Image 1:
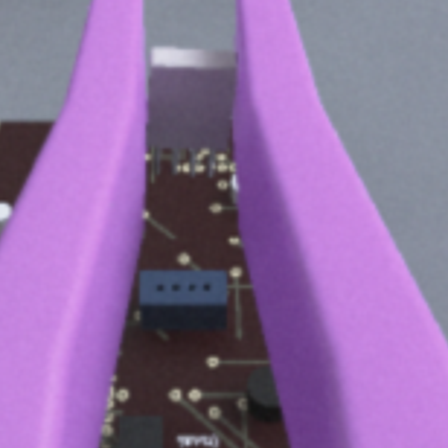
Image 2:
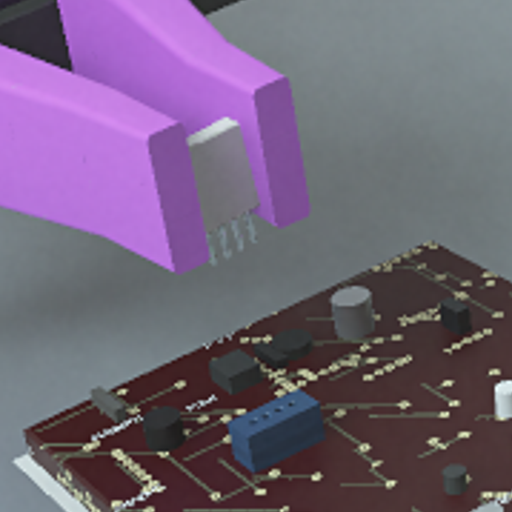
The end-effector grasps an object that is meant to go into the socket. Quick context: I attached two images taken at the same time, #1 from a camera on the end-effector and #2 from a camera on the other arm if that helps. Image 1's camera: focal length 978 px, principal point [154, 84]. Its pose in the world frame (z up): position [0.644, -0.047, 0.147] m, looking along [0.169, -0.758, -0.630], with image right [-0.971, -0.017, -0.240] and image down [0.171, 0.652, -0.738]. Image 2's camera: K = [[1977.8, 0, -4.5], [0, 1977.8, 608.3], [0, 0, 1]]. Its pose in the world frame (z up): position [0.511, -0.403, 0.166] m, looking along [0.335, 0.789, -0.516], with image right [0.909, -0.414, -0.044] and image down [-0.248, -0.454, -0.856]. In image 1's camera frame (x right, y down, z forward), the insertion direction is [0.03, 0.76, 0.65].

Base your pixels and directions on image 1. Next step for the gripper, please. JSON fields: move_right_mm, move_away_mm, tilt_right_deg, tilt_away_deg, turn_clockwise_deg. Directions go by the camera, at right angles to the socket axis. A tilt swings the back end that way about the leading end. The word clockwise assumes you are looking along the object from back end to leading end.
{"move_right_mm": -0.1, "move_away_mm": 2.7, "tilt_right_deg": -4, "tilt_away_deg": 0, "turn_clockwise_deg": 0}
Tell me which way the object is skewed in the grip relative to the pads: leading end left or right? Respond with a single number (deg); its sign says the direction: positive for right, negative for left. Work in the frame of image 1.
-4
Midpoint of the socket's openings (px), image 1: [183, 286]
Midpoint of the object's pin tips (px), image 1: [182, 173]
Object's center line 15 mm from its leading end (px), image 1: [190, 93]
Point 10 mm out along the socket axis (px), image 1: [182, 247]
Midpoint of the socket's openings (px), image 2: [273, 412]
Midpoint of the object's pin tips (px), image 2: [234, 252]
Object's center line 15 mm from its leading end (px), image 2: [212, 170]
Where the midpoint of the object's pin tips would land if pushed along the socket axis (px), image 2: [264, 407]
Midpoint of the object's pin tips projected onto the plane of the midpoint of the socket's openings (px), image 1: [184, 300]
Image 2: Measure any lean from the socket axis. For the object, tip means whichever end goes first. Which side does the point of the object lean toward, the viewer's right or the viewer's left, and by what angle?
The viewer's right, 4°
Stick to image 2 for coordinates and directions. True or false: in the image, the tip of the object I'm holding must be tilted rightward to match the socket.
False
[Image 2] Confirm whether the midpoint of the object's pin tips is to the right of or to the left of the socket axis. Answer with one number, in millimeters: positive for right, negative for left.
-1.3
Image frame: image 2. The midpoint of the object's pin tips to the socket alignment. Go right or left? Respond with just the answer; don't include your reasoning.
Right
